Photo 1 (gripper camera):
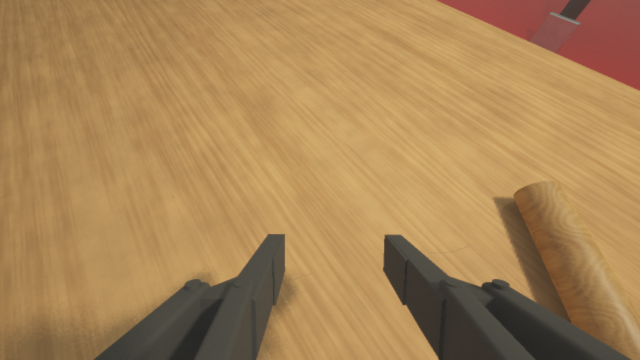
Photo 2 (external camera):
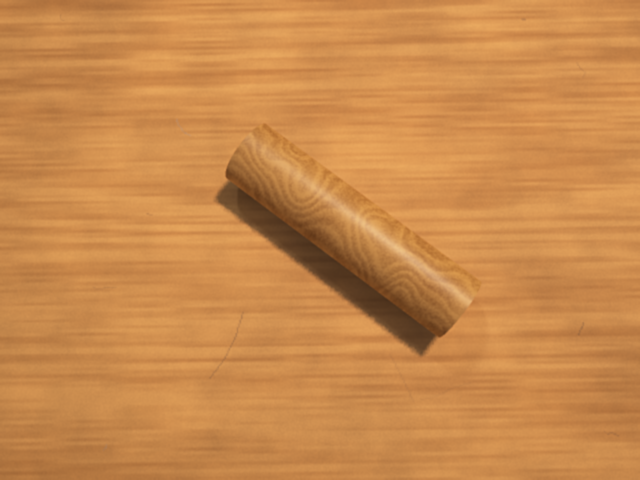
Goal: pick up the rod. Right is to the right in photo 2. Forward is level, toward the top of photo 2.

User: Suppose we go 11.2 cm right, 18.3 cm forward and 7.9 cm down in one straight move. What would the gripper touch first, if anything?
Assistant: The rod
